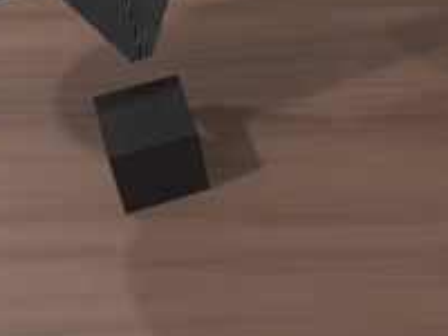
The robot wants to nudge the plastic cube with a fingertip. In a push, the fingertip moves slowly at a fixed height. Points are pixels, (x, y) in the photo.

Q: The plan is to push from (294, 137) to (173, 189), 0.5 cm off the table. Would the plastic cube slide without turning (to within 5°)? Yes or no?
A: No

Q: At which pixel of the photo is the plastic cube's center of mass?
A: (151, 143)

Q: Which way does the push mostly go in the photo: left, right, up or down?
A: left
